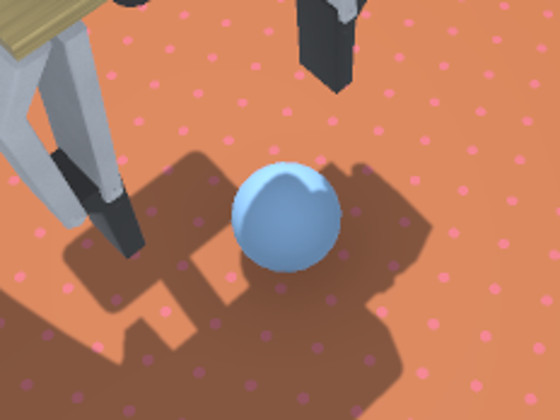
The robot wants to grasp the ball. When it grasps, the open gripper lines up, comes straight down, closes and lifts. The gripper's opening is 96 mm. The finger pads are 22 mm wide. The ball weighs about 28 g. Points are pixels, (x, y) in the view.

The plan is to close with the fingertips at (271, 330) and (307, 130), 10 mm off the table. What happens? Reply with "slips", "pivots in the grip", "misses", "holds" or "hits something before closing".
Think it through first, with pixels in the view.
Way in: clear.
The fingers overlap it by 35 mm from their tips.
Width at the pads: 44 mm
Once gripped, the pads press on it head-on.
Weight: about 28 g
Center of mass: (286, 217), 0 mm horizontally from the middle of where it's gripped
The pads can hold that.
Answer: holds
